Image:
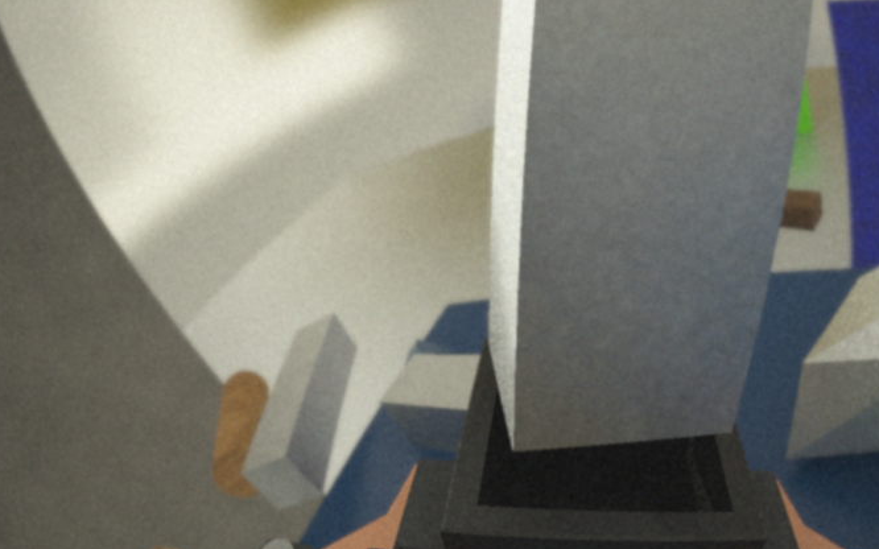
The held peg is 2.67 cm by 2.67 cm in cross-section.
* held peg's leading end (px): [598, 383]
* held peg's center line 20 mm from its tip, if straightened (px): [610, 246]
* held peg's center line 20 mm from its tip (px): [614, 237]
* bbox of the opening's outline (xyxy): [476, 351, 733, 512]
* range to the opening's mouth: 7.3 cm
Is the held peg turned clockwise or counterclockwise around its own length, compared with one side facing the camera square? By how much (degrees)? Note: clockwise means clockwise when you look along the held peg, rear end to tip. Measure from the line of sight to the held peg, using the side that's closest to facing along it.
19° counterclockwise
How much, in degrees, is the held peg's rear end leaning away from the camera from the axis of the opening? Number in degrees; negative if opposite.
10
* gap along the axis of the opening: 4.4 mm
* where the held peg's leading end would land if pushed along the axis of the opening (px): [596, 408]
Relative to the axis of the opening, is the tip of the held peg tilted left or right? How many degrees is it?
1° left
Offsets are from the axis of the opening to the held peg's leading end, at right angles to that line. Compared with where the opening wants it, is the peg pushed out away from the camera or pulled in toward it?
Pushed out
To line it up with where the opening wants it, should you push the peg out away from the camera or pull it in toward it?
Pull in
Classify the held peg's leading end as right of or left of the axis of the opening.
left
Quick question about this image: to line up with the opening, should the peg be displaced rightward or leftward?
It should be displaced rightward.
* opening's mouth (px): [604, 421]
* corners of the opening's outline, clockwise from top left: [504, 351], [695, 359], [733, 512], [476, 505]
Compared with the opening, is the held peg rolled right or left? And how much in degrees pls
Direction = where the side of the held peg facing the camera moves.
13° right
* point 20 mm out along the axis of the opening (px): [617, 292]
